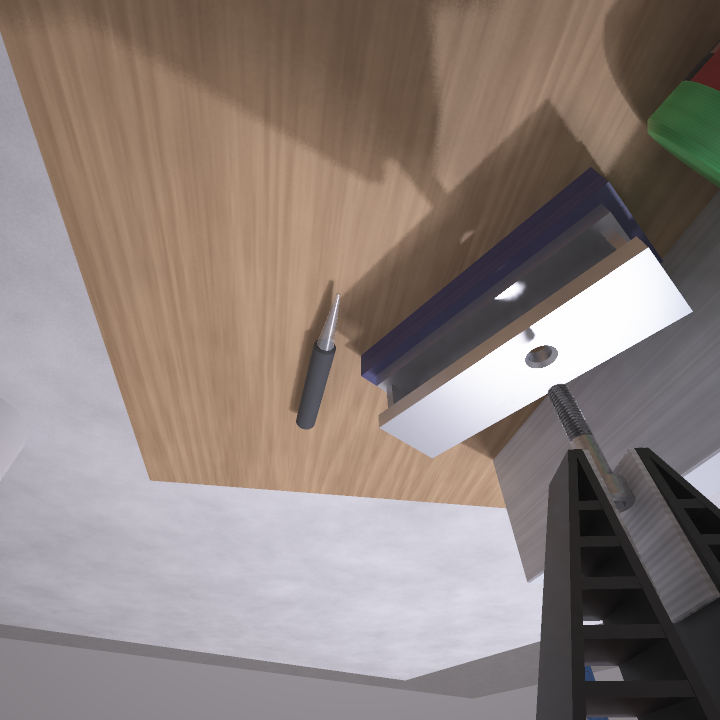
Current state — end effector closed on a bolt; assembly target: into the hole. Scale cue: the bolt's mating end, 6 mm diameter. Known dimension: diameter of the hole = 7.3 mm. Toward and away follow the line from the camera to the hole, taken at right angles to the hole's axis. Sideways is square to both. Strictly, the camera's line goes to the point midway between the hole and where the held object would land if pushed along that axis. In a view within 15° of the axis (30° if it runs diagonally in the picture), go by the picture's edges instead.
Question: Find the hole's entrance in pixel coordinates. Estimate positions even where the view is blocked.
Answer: (541, 357)
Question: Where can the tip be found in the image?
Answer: (557, 390)
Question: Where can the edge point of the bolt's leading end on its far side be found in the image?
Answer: (560, 395)
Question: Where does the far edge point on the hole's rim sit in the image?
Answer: (544, 364)
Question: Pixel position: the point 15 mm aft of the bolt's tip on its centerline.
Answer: (578, 431)
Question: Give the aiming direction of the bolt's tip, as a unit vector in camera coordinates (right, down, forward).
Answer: [0.00, -0.68, 0.73]
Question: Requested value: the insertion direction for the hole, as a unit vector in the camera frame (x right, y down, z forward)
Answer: [0.00, -0.68, 0.73]
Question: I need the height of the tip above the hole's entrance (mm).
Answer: 14.0 mm
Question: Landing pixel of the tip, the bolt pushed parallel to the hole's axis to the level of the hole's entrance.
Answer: (541, 357)
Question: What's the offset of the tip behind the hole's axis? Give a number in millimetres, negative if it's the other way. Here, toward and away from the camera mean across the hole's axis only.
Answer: 0.1
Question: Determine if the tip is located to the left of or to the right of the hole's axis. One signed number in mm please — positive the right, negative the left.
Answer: 0.1
